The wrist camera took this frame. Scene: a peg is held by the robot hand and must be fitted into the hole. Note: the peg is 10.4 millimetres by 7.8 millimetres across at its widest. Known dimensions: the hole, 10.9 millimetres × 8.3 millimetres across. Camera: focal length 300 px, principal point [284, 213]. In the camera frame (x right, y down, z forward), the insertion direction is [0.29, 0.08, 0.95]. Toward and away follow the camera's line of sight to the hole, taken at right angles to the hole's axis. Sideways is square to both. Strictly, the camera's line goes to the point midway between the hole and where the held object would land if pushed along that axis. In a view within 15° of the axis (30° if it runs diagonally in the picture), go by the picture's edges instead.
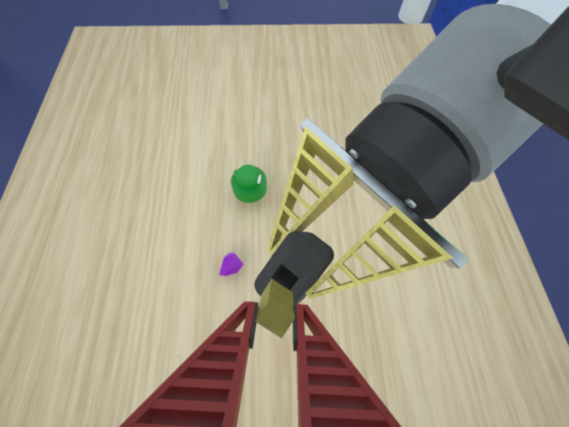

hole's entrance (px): [284, 277]
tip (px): [277, 293]
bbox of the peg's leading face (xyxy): [261, 278, 292, 307]
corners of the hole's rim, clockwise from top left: [281, 263], [299, 278], [288, 292], [271, 277]
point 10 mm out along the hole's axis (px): [278, 280]
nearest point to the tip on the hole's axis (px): [273, 282]
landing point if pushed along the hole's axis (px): [288, 287]
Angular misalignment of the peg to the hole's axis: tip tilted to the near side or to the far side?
far side
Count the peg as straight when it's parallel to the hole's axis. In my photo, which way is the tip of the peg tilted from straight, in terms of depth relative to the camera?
Away from the camera
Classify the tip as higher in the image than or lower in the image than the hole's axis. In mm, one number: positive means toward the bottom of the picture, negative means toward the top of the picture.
4.5
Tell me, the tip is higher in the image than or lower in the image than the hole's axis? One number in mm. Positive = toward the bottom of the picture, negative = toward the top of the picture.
4.5
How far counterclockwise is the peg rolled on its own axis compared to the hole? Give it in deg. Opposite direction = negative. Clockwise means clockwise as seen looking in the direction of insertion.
2
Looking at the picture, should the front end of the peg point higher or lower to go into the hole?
lower
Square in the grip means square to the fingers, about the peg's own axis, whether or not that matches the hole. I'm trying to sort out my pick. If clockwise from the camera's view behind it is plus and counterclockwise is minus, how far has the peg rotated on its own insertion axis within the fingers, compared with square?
30°
